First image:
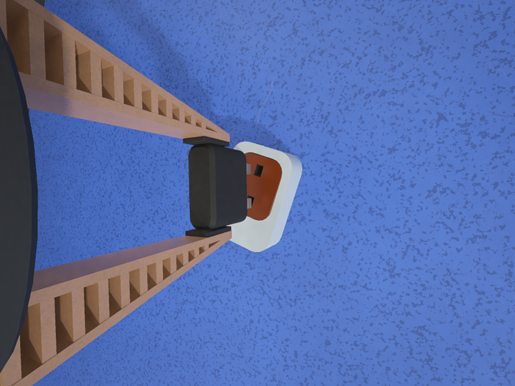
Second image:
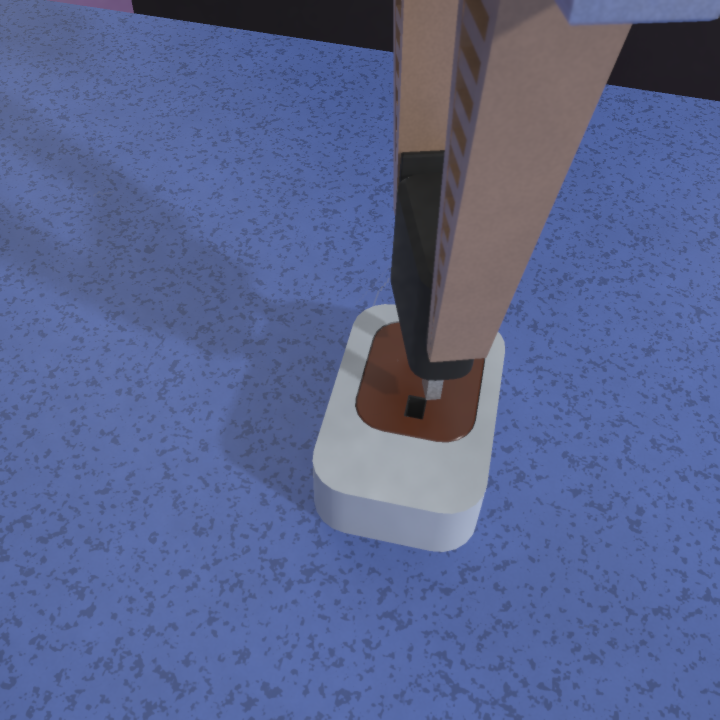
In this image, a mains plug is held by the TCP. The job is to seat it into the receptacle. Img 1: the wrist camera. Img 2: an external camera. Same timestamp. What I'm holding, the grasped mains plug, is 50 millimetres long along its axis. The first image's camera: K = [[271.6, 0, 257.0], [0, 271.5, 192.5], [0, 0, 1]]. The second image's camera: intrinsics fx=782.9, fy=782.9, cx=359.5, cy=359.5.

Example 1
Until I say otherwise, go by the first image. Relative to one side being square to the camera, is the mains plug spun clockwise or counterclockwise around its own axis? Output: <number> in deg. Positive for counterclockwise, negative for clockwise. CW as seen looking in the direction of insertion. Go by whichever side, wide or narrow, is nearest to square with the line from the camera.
0.0
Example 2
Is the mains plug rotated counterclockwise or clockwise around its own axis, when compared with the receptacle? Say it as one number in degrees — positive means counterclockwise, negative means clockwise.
19.6
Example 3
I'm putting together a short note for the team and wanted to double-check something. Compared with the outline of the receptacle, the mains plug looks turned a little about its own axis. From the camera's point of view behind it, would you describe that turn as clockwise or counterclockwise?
Counterclockwise
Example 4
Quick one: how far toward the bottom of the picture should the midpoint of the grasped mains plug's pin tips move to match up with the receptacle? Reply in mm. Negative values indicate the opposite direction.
0.2
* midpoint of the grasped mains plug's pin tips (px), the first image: [248, 186]
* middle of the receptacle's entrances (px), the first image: [253, 186]
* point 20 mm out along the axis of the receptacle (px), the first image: [238, 186]
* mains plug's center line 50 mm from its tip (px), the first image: [199, 187]
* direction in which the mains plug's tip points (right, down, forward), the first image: [0.45, -0.03, 0.89]
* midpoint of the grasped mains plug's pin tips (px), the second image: [423, 361]
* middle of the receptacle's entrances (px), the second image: [422, 377]
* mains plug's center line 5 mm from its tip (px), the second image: [425, 349]
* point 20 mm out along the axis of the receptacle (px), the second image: [428, 331]
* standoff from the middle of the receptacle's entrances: 7.1 mm
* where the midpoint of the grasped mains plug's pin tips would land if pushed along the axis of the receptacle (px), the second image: [421, 377]
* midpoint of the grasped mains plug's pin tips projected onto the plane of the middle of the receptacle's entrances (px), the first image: [253, 186]
